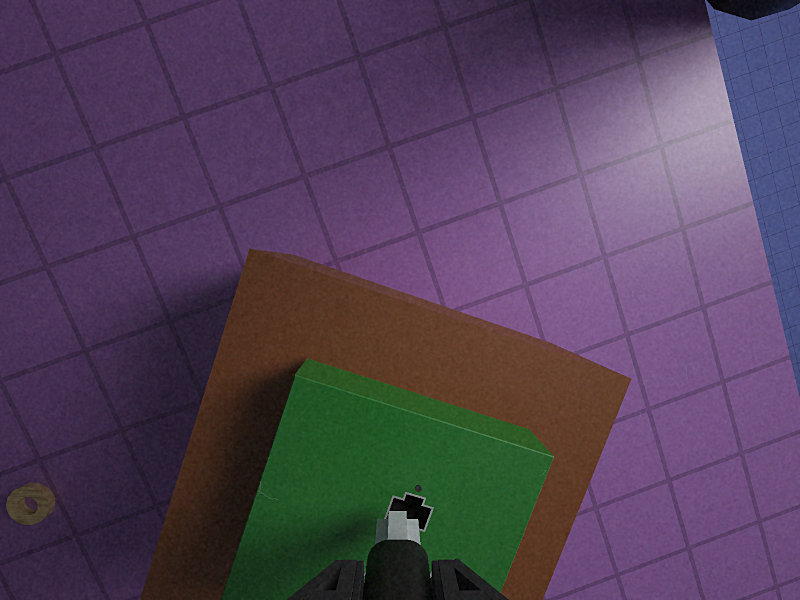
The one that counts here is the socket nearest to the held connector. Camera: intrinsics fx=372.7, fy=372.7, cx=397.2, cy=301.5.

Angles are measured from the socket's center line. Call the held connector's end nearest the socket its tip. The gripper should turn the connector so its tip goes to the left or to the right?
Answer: So the tip goes to the left.

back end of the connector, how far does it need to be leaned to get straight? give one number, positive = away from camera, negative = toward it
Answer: +5.8°

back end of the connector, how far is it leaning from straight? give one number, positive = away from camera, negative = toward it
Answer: -5.8°

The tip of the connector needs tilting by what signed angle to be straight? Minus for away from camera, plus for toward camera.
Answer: +5.8°

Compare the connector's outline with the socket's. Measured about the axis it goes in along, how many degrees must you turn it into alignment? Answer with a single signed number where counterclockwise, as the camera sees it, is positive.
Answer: -18.9 degrees

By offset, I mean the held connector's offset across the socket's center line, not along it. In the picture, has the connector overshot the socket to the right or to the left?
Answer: It has overshot to the left.

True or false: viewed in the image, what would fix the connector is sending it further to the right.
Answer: True
